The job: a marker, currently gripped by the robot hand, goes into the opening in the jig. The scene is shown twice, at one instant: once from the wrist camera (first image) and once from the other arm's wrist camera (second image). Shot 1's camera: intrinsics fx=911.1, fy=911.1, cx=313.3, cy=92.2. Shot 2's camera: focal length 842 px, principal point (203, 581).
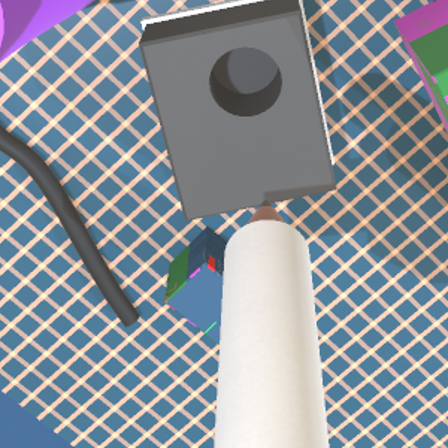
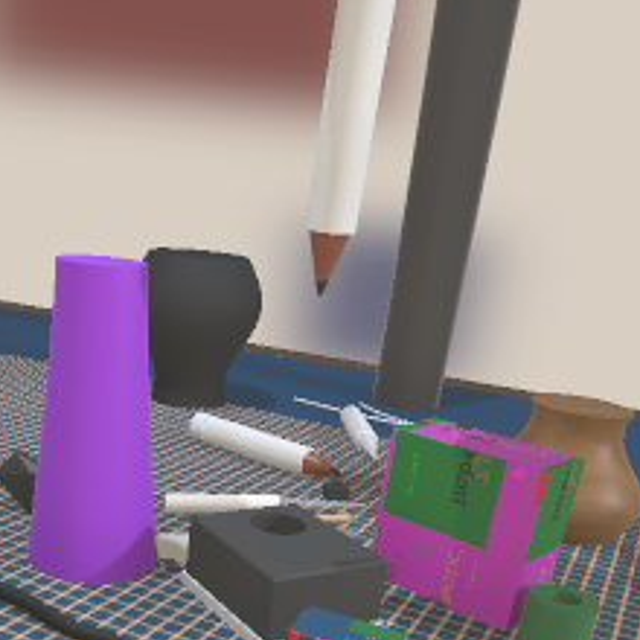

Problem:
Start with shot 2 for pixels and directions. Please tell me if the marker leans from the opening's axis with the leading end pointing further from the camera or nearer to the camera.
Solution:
Further

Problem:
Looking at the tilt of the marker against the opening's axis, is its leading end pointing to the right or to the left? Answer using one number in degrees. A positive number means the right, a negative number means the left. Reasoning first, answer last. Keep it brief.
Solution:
Leading end at (319, 294)
50 mm back along its center line: (345, 134)
If it were straight, that would be at (342, 134)
The difference has a component of 3.0 px to the right
At about 3.11 px/mm, that's 3.0 / 3.11 = 1.0 mm
Its tail end leans asin(1.0 / 50) = 1° that way, so its leading end points to the left
Answer: -1

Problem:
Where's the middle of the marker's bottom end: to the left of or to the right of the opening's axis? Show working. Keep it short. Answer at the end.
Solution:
Leading end at (319, 294), opening at (278, 523)
Gap along the axis ≈ 87.0 mm
Pushed straight in, it lands at (287, 524)
Its miss has a component of 9.6 px to the right
Scale that way ≈ 2.53 px/mm
Offset = 9.6 / 2.53 = 3.8 mm
Answer: Right
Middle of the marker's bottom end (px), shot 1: (265, 203)
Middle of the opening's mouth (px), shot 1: (245, 82)
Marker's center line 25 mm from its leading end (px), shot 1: (267, 267)
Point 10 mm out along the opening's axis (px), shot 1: (246, 92)
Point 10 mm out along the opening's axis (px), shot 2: (281, 499)
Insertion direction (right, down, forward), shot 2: [-0.09, 0.90, 0.43]
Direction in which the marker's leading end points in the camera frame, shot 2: [-0.09, 0.86, 0.51]
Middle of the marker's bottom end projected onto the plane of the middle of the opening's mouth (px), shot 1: (257, 85)
